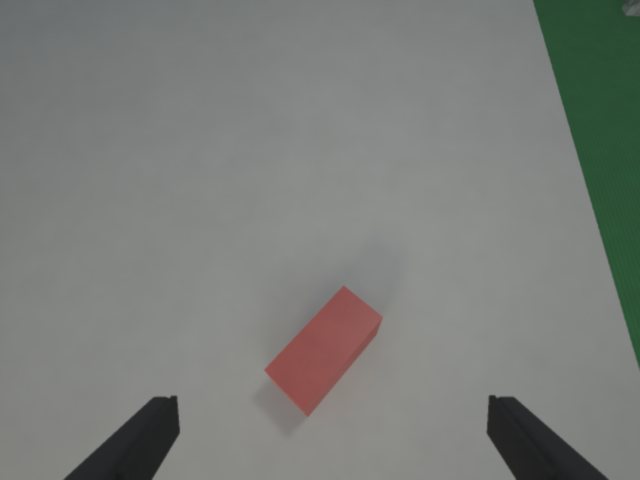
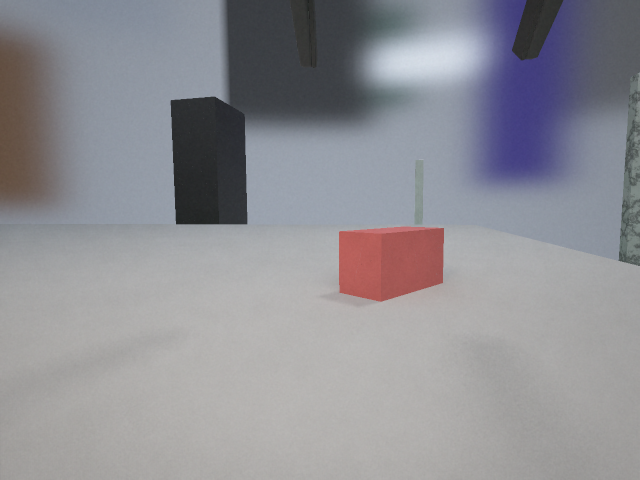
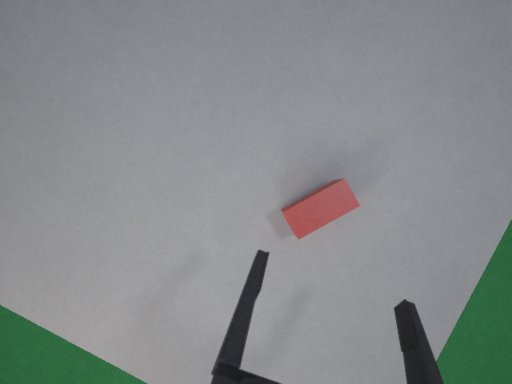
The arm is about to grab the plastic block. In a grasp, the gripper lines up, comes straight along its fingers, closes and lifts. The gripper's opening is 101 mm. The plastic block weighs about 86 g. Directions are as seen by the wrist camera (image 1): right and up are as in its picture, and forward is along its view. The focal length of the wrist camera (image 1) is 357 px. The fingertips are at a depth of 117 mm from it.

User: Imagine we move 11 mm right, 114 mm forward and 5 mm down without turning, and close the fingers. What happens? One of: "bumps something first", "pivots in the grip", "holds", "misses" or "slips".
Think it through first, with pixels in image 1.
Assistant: Open fingertips: [264, 336] and [420, 335]
Their height above the table: 30 mm
Way in: clear.
The fingers overlap it by 18 mm from their tips.
Width at the pads: 59 mm
Once gripped, the pads press on it about 5° from head-on.
Weight: about 86 g
Center of mass: [325, 350]
The pads can hold that.
Answer: holds
